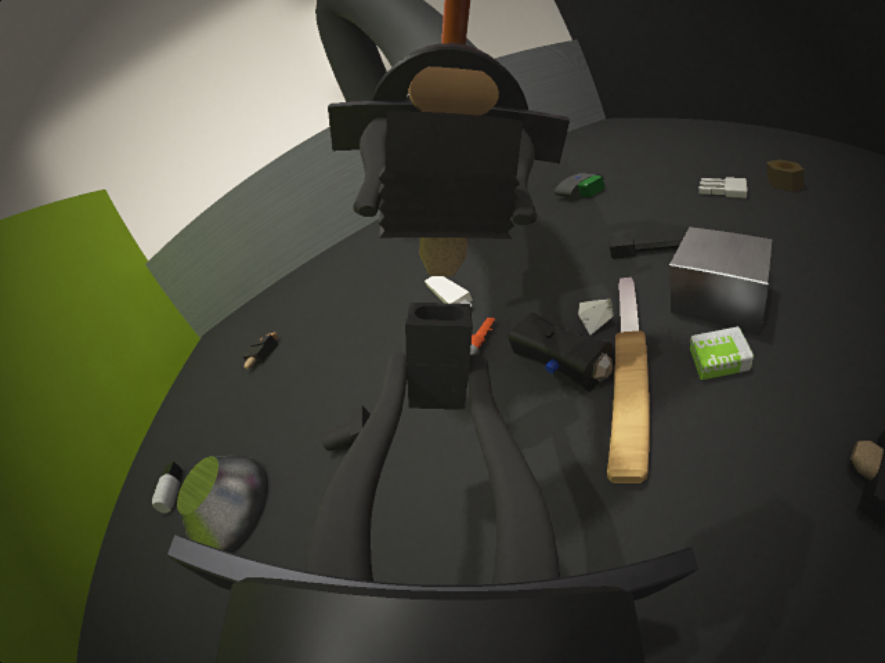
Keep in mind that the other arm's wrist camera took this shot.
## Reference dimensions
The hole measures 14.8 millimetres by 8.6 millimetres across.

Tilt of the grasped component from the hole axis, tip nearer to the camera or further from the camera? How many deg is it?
1° further
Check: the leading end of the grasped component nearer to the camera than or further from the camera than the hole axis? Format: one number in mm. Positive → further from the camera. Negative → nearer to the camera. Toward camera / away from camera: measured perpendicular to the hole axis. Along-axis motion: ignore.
6.1
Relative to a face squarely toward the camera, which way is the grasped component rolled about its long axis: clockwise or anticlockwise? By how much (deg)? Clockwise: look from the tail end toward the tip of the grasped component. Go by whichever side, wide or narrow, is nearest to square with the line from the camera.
9° anticlockwise
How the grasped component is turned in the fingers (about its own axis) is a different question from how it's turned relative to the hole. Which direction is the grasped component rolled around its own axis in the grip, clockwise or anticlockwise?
Anticlockwise
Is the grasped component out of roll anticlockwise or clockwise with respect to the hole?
Anticlockwise
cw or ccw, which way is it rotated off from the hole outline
ccw
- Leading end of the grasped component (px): (441,273)
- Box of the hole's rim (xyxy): [415, 305, 463, 320]
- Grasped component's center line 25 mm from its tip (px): (446,192)
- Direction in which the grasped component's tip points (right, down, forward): [-0.05, 0.83, 0.56]
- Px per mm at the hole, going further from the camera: 1.6
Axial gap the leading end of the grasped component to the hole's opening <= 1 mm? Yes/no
No
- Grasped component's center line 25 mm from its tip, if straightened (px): (444,192)
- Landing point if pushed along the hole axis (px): (440,303)
